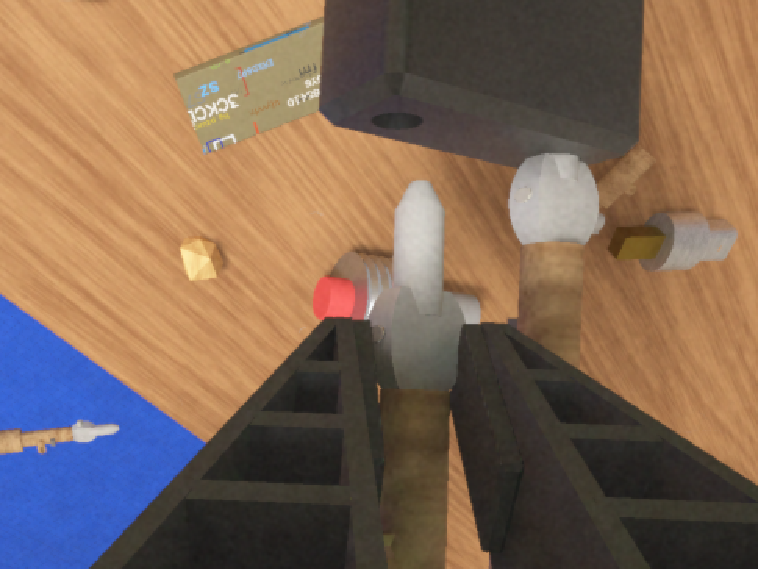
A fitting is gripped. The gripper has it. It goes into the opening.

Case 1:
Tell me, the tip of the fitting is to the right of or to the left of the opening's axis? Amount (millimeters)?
Right, 3.0 mm
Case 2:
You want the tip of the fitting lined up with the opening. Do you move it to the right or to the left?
Left
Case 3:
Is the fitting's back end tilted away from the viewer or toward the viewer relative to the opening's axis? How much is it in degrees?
Toward, 2°
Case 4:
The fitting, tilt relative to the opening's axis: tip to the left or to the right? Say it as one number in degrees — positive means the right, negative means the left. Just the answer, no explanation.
-1
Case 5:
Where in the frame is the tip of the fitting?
(420, 183)
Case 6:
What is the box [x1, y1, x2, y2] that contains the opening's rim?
[370, 112, 423, 129]
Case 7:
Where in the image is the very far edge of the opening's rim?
(397, 129)
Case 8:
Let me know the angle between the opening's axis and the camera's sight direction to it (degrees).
72°
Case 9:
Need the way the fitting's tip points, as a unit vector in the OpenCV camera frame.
[0.04, -1.00, 0.07]
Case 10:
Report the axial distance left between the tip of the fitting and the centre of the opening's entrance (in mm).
7.1 mm
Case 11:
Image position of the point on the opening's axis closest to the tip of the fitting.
(394, 182)
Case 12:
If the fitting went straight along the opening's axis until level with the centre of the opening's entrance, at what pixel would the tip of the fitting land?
(423, 122)
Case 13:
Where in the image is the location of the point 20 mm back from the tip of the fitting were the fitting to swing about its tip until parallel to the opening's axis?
(412, 356)
